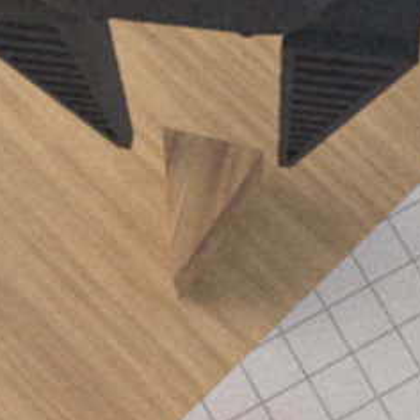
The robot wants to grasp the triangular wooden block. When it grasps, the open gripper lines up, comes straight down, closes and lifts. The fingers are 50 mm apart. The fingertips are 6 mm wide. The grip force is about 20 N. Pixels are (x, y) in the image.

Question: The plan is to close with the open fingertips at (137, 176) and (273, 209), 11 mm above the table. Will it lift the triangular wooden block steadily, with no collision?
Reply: Yes
